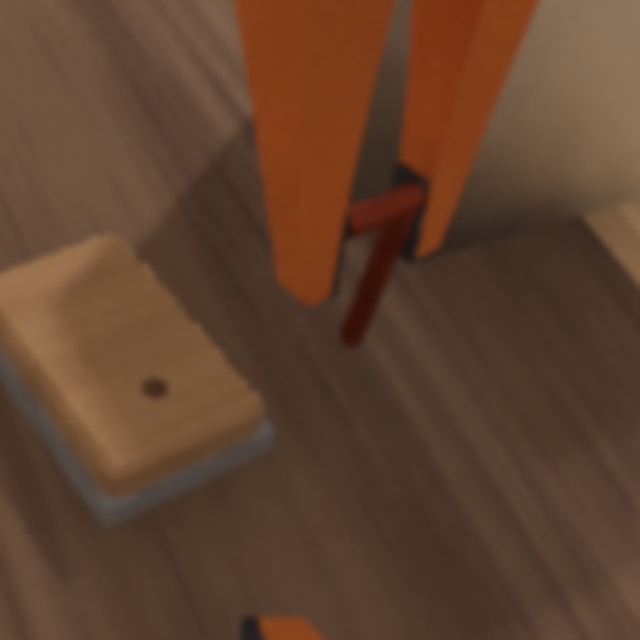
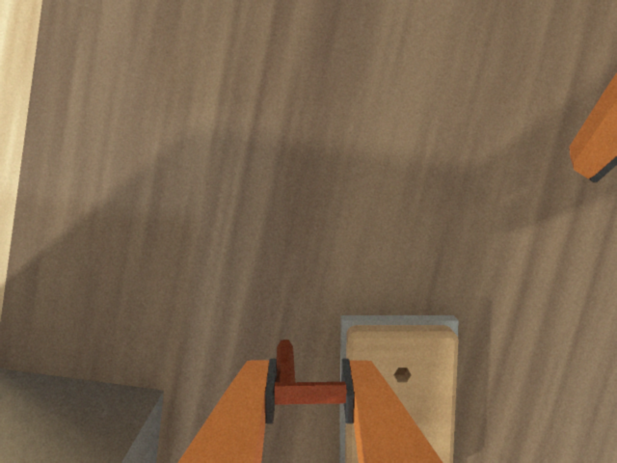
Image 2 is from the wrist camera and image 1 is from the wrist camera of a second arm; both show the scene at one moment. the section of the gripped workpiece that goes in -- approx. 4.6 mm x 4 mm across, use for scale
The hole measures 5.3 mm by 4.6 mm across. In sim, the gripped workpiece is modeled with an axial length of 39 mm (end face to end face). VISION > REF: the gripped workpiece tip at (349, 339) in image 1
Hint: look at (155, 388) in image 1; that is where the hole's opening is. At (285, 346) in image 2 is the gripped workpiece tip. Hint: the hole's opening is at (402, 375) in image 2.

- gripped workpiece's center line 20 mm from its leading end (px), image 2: (285, 368)
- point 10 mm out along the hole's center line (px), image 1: (161, 350)

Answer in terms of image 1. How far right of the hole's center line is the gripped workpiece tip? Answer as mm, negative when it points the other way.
31

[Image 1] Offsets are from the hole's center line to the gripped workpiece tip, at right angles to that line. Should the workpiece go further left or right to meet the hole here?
left
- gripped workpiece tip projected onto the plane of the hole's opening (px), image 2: (285, 339)

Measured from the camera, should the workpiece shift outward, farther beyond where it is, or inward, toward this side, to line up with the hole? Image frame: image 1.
Inward
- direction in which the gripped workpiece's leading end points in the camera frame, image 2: [-0.04, -0.06, 1.00]
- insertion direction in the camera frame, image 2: [0.00, -0.15, 0.99]

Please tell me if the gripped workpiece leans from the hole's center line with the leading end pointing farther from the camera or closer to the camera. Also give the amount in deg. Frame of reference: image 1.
5.3° farther

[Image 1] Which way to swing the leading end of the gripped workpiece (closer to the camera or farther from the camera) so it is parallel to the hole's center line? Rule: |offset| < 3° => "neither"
closer
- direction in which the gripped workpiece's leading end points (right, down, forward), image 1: [-0.05, 0.59, 0.81]

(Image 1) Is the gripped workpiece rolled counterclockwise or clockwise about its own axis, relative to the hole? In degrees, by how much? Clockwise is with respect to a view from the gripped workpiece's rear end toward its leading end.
0.0°
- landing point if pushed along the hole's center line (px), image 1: (343, 359)
